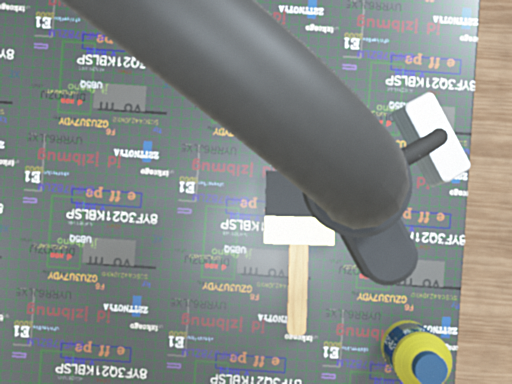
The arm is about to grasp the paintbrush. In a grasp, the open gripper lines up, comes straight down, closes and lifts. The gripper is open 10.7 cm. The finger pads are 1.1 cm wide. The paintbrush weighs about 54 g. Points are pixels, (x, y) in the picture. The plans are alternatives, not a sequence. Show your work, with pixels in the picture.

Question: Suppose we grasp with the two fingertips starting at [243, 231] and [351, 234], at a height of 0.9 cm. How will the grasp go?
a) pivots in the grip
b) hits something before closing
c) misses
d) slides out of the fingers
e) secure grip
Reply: Way in: clear.
The fingers overlap it by 0.4 cm from their tips.
Width at the pads: 6.7 cm
Once gripped, the pads press on it head-on.
Weight: about 54 g
Center of mass: [299, 233], 0.1 cm horizontally from the middle of where it's gripped
The pads can hold that.
Answer: e

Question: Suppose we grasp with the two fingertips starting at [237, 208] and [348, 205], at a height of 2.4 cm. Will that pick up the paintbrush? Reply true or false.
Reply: Way in: clear.
Between the pads: nothing. They close 1.2 cm short of it.
Answer: false

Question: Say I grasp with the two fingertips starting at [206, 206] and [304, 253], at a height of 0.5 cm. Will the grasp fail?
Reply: Way in: a finger hits the paintbrush at [304, 258].
Answer: Yes.

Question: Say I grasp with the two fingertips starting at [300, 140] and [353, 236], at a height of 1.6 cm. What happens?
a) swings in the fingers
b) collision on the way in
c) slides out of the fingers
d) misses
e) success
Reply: Way in: clear.
Between the pads: nothing. They close 0.4 cm short of it.
Answer: d

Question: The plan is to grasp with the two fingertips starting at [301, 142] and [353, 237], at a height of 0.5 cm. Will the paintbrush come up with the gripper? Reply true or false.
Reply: Way in: clear.
The fingers overlap it by 0.7 cm from their tips.
They meet a corner or a slope.
That's too steep for friction to hold.
Answer: false

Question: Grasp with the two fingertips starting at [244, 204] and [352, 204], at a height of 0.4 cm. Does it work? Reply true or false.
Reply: Way in: clear.
The fingers overlap it by 0.8 cm from their tips.
Width at the pads: 6.7 cm
Once gripped, the pads press on it head-on.
Weight: about 54 g
Center of mass: [299, 233], 2.8 cm horizontally from the middle of where it's gripped
The pads can hold that.
Answer: true

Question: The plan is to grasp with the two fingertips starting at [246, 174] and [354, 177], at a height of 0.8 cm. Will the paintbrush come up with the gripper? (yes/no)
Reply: Way in: clear.
The fingers overlap it by 0.4 cm from their tips.
Width at the pads: 6.7 cm
Once gripped, the pads press on it head-on.
Weight: about 54 g
Center of mass: [299, 233], 5.7 cm horizontally from the middle of where it's gripped
The pads can hold that.
Answer: yes

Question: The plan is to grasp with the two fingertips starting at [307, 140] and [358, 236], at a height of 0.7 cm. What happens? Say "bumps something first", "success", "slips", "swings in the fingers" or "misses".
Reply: Way in: clear.
The fingers overlap it by 0.5 cm from their tips.
They meet a corner or a slope.
That's too steep for friction to hold.
Answer: slips
